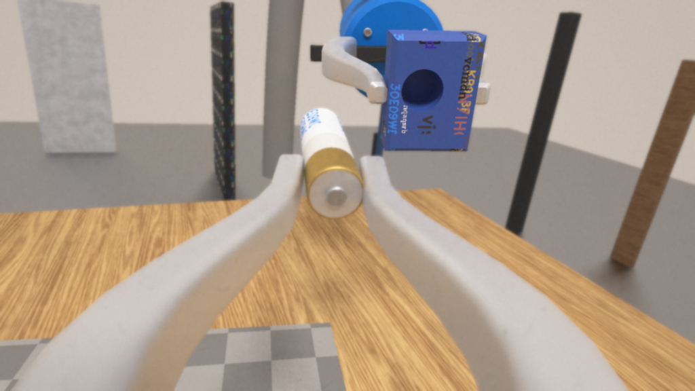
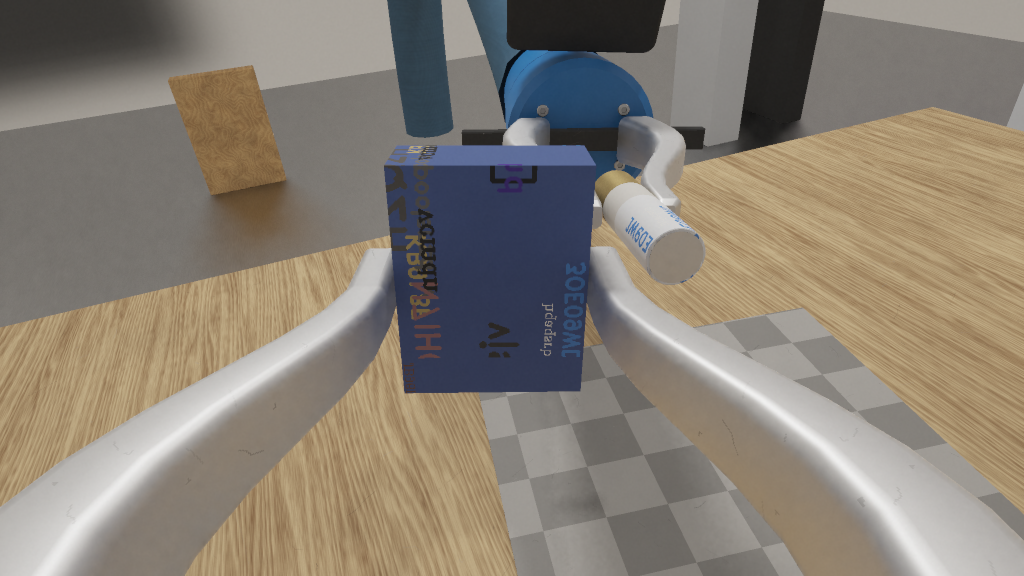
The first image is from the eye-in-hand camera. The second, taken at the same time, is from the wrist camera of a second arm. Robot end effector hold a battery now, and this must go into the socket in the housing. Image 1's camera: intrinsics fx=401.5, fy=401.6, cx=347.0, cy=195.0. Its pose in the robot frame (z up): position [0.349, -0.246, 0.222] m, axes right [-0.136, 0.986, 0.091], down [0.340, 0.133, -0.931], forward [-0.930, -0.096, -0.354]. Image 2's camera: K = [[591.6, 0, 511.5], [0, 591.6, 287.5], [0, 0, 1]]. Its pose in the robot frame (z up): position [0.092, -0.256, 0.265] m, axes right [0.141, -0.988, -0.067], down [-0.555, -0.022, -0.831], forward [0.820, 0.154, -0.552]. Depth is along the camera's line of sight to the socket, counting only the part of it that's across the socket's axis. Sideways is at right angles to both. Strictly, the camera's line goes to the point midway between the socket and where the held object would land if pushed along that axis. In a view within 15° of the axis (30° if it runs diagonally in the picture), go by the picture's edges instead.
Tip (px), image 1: [320, 128]
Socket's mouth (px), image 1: [422, 90]
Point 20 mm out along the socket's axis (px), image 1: [434, 105]
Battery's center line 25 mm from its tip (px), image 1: [326, 155]
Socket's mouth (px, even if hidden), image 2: [514, 241]
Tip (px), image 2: [676, 257]
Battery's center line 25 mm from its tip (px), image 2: [640, 220]
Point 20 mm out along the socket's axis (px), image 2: [511, 208]
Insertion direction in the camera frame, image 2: [0.03, 0.44, -0.90]
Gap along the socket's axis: 1.42 cm
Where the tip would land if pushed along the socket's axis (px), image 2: [695, 285]
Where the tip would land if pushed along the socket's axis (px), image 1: [321, 115]
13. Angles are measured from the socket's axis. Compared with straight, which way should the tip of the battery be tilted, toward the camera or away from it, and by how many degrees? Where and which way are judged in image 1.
Away from the camera, 2°
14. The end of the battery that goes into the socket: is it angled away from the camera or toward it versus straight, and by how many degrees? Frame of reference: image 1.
Toward the camera, 2°
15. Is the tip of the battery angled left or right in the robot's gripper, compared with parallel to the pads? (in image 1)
Left
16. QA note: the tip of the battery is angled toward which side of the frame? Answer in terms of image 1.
Left
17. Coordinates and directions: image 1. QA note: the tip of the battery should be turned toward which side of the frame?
Right
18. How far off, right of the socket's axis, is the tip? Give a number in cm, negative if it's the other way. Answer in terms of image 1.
-3.88
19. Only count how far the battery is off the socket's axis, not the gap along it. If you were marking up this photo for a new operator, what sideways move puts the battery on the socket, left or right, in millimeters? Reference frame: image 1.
Right, 38.8 mm
